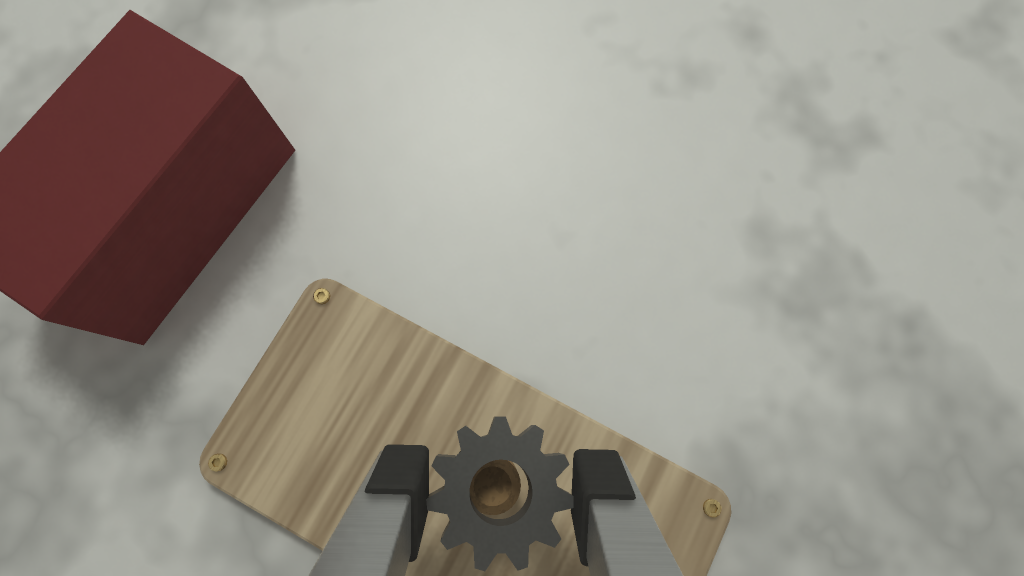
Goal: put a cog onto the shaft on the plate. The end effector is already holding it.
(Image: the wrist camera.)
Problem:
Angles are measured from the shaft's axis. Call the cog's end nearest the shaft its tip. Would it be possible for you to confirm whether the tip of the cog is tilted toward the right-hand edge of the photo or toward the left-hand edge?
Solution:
It is tilted toward the left-hand edge.

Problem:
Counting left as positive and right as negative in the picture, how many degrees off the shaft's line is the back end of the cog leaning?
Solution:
-3°

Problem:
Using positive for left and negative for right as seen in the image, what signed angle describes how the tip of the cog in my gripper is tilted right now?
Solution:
3°

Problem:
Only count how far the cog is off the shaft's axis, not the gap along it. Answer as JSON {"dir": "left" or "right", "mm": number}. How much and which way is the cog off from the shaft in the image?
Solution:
{"dir": "right", "mm": 1.3}

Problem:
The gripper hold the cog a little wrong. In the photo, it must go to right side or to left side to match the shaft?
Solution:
Left side
